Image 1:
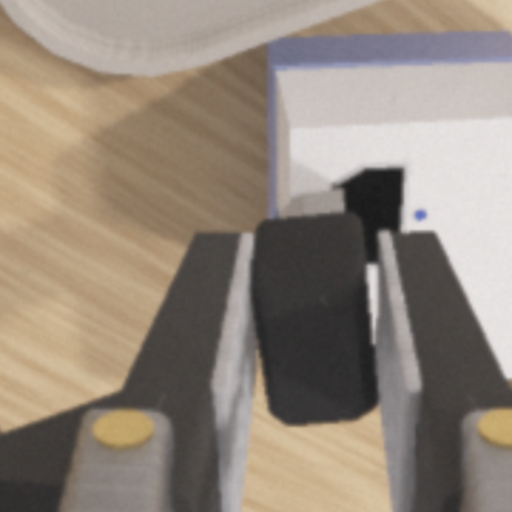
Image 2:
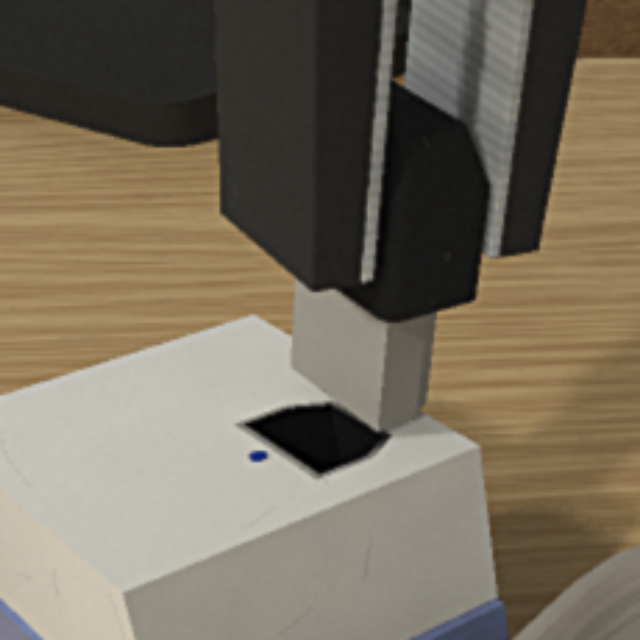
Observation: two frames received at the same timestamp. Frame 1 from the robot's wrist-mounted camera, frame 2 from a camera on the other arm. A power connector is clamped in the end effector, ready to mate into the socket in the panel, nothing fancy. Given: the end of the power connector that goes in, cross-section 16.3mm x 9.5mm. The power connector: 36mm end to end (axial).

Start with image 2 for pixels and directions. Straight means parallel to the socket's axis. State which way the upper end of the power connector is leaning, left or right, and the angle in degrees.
Right, 12 degrees

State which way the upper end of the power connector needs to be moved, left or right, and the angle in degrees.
Left, 12 degrees

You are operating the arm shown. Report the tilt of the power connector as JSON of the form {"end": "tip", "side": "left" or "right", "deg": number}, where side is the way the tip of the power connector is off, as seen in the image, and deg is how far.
{"end": "tip", "side": "left", "deg": 12}

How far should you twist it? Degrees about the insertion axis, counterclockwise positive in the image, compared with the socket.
-6

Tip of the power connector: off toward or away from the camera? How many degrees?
Away, 6°

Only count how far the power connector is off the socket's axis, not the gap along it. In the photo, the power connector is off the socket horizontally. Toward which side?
The right side

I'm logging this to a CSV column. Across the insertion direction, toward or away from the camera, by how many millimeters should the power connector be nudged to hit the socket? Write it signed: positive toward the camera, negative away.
6.3

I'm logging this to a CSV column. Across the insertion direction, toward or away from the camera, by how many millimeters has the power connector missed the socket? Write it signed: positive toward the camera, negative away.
-6.3

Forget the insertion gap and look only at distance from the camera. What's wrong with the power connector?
Too far from the camera.
